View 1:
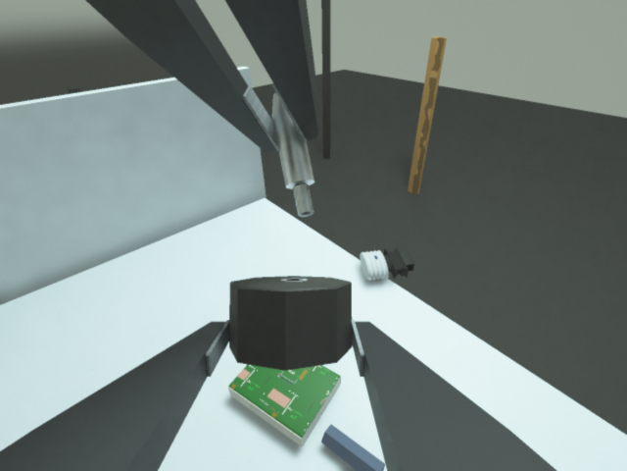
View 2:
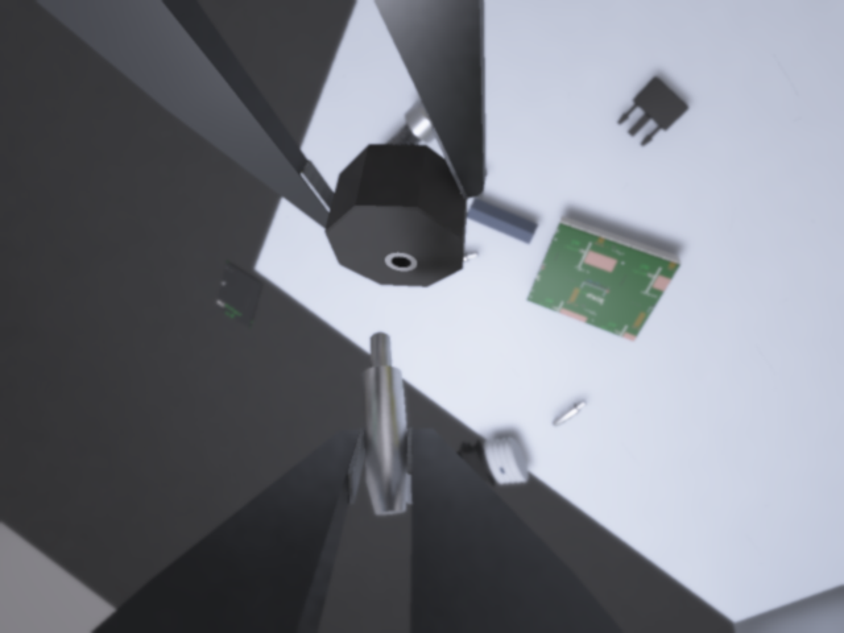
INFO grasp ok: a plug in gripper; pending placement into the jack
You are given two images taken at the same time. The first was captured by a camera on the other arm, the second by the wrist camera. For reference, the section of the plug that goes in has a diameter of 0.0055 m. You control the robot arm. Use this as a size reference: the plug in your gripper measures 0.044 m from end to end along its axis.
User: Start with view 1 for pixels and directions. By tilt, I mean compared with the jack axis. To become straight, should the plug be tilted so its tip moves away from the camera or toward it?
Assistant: It should be tilted so its tip moves away from the camera.
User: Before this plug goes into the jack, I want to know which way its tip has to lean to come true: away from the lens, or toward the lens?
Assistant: Away from the lens
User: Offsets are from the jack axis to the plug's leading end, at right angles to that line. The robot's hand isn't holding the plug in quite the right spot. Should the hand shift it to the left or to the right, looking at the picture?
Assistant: It should shift it to the left.
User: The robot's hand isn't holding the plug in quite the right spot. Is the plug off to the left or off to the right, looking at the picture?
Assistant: It's off to the right.
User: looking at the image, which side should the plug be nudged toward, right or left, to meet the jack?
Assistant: left
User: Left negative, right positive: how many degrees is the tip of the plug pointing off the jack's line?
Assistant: 11°
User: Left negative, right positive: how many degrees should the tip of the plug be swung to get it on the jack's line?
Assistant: -11°
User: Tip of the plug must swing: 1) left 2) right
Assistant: 1
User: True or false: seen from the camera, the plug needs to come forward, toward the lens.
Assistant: True
